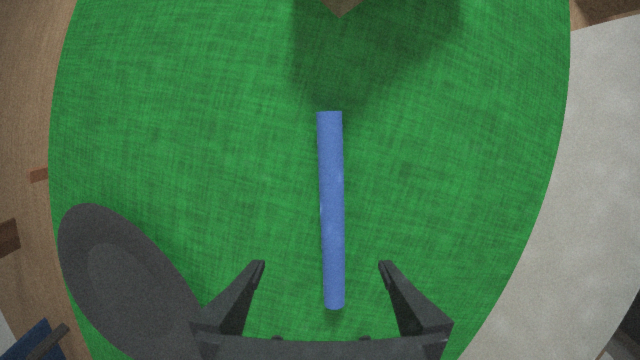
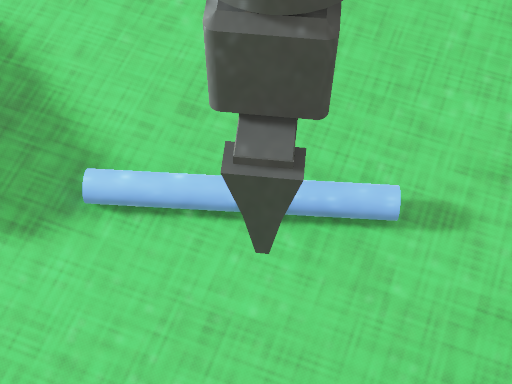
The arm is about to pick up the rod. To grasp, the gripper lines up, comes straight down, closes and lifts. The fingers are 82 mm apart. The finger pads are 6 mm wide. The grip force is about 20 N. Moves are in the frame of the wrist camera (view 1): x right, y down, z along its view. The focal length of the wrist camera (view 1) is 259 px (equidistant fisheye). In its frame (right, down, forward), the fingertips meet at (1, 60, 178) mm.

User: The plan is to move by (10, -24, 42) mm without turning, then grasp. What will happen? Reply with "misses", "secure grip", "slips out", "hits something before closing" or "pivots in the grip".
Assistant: secure grip
